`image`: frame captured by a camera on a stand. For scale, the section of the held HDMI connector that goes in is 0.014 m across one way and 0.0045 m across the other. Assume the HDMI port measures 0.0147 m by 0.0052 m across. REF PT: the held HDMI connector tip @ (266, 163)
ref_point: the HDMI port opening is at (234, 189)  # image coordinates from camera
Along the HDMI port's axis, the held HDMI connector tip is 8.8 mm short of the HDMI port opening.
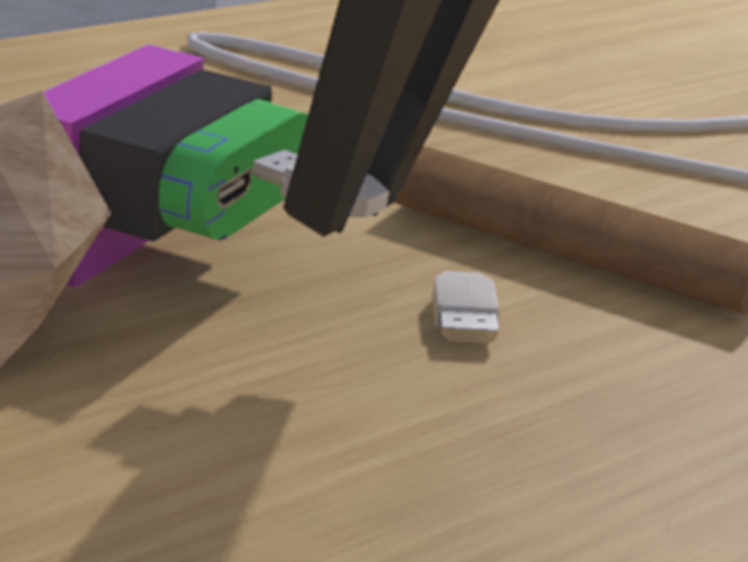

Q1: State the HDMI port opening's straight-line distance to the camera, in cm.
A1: 40.8 cm
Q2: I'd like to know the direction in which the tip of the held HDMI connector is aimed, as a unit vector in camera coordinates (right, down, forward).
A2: [-0.87, -0.35, 0.34]
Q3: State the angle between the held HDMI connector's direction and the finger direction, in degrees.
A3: 78°
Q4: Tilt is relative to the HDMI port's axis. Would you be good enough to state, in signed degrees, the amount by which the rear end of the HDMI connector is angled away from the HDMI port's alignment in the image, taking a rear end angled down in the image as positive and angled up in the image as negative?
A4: +4°
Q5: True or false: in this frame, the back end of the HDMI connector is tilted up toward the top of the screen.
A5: False
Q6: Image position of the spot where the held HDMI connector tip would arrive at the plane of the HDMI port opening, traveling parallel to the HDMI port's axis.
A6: (235, 155)
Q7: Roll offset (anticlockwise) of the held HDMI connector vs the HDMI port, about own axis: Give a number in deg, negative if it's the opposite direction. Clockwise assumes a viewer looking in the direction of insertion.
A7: -7
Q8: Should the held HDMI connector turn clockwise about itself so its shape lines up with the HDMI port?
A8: no
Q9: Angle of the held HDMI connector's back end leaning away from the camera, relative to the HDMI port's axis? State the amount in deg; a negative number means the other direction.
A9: -1
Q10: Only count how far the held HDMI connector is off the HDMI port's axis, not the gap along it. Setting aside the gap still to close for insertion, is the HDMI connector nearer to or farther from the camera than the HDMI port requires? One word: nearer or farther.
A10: nearer
